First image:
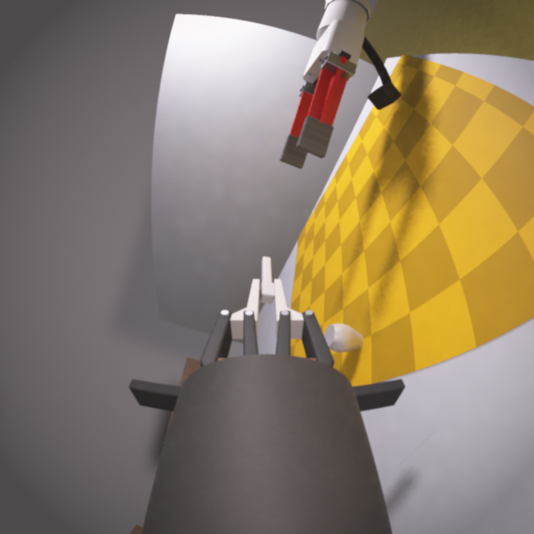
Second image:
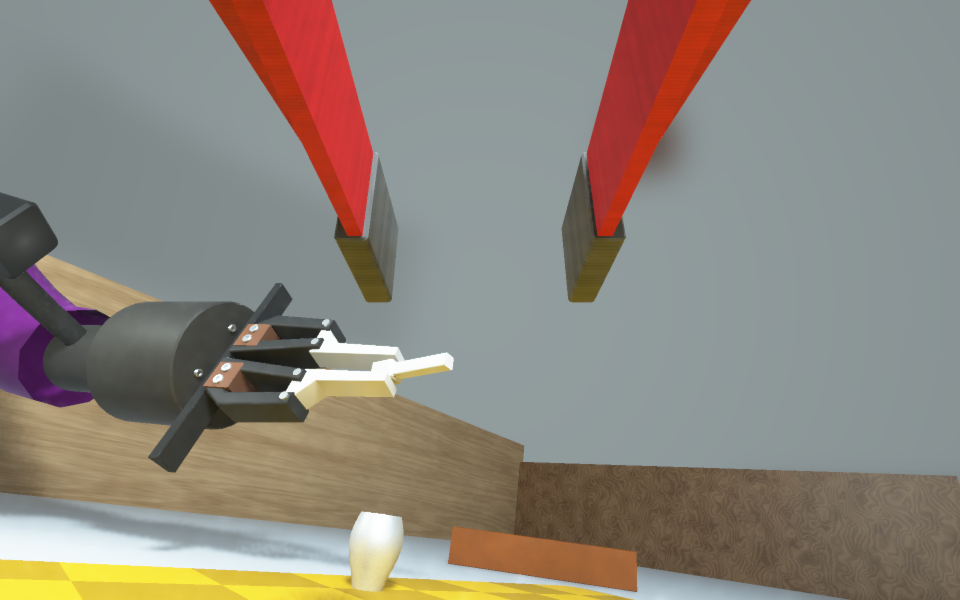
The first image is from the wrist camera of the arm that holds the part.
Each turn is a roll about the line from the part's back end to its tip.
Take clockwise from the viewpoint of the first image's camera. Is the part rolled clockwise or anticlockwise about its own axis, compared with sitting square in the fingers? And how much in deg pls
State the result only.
13° clockwise
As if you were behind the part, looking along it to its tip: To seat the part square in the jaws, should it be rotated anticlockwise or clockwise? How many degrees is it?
13° anticlockwise
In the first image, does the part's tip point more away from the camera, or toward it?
Away
